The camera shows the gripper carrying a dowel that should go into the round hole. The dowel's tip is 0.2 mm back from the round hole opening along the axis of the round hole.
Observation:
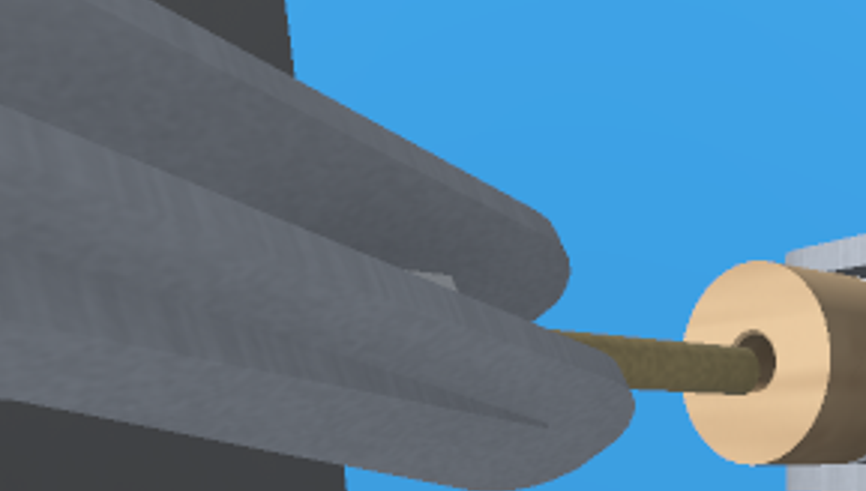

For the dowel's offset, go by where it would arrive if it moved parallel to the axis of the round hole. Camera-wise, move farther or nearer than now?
Nearer
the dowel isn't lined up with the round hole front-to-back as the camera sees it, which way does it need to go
forward, toward the camera
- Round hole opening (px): (751, 363)
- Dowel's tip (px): (741, 371)
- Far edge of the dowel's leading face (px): (724, 369)
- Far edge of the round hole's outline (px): (730, 361)
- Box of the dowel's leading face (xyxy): [724, 347, 759, 395]
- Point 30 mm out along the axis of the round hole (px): (460, 337)
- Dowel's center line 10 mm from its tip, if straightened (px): (658, 364)
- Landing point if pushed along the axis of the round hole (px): (743, 371)
